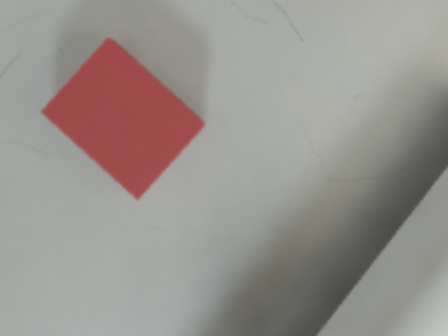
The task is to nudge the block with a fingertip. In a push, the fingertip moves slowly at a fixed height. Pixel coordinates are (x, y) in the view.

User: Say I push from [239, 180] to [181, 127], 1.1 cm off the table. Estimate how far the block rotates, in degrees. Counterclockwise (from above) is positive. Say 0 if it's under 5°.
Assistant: 8
